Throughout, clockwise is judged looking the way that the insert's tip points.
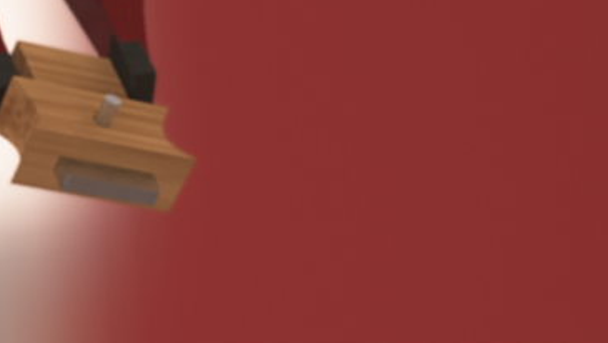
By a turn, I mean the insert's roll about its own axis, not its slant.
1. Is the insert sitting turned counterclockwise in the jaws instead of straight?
yes
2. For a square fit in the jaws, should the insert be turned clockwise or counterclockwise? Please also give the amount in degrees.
clockwise, 19°
